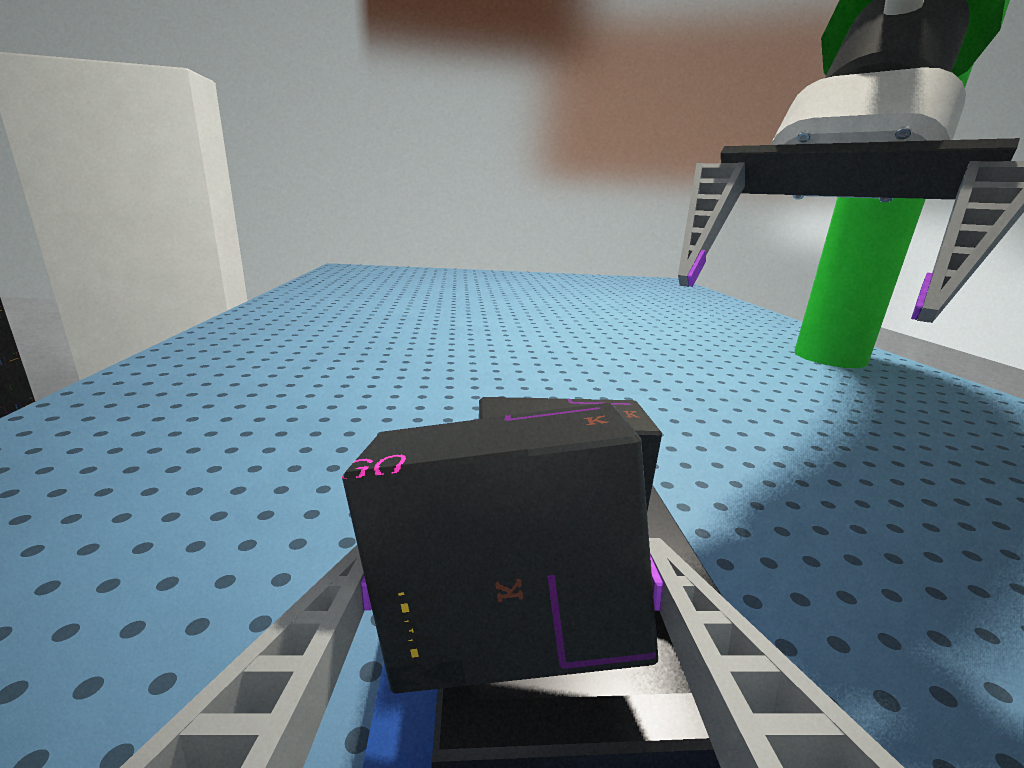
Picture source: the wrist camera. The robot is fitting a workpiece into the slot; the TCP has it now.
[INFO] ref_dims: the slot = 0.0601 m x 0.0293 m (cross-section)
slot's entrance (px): [587, 639]
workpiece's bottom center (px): [522, 636]
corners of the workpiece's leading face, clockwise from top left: [417, 614], [627, 589], [655, 665], [394, 693]
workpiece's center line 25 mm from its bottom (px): [508, 540]
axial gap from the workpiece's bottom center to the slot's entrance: 8.2 mm
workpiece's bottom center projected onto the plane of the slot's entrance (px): [520, 661]
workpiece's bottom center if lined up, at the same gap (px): [591, 615]

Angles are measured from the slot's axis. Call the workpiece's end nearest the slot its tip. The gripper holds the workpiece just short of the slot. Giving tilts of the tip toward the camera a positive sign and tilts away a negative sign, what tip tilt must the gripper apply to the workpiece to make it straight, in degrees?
-6°

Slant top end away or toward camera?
toward

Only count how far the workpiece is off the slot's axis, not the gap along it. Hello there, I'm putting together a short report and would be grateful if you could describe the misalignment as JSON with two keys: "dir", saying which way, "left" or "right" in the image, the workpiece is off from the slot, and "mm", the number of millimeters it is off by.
{"dir": "left", "mm": 15.7}

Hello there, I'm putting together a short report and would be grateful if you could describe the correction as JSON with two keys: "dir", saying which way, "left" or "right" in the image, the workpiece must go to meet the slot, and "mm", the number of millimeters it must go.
{"dir": "right", "mm": 15.7}

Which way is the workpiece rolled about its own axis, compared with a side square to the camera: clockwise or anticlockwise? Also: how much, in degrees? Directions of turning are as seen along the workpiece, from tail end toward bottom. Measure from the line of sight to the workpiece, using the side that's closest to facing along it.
clockwise, 5°

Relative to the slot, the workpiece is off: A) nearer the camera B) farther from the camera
A

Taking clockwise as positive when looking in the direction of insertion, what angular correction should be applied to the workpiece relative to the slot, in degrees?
-4°

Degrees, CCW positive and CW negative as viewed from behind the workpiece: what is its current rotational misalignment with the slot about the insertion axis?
-4°
